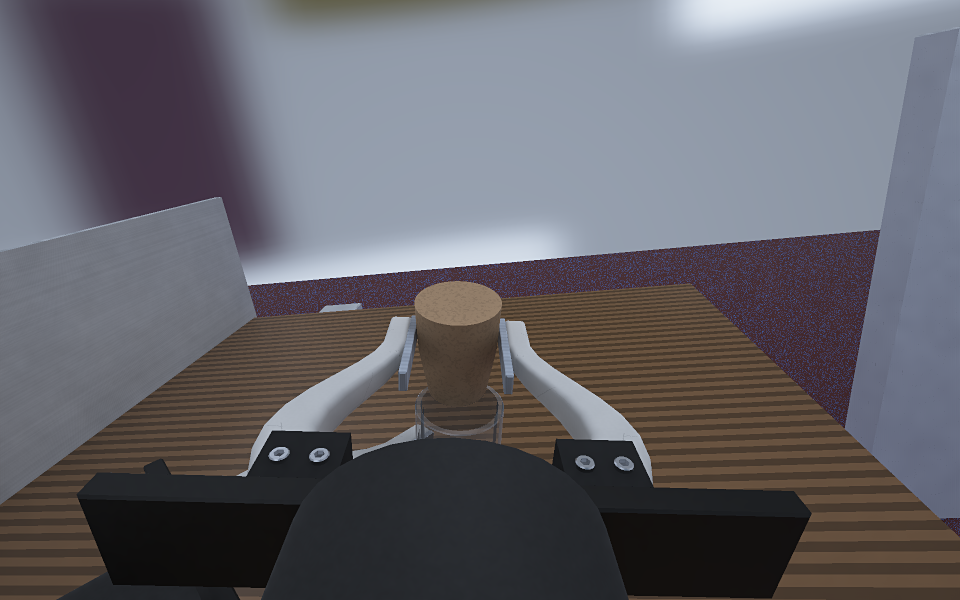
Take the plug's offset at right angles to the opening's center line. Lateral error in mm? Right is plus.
-1.0 mm

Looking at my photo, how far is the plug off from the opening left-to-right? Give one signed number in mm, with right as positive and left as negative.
-1.0 mm

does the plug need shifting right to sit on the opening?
yes

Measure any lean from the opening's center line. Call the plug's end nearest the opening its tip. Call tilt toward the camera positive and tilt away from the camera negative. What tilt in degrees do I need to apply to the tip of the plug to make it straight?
+3.5°

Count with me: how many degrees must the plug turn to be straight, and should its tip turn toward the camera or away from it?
3.5 degrees, toward the camera.

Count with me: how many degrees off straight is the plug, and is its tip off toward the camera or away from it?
3.5 degrees, away from the camera.

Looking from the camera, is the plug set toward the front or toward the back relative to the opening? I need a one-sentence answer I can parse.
It is set toward the back.

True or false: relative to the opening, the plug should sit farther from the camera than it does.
False
